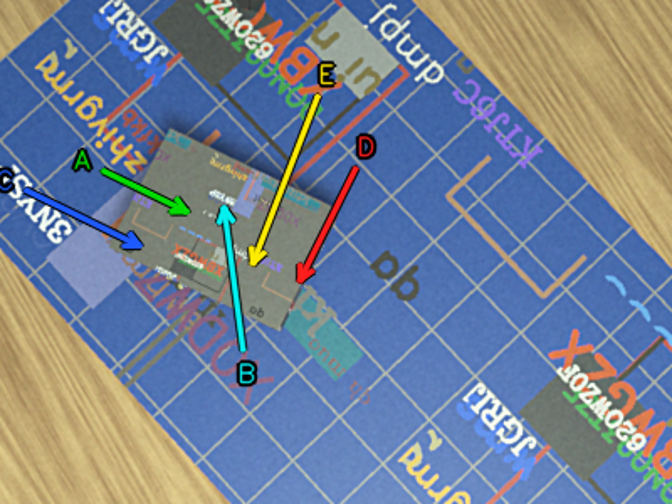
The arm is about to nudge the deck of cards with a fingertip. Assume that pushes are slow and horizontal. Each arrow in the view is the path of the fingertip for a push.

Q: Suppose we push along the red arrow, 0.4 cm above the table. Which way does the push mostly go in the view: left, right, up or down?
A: down

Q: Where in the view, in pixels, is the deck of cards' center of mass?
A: (225, 230)

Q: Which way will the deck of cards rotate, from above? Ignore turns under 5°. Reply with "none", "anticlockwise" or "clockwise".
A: clockwise
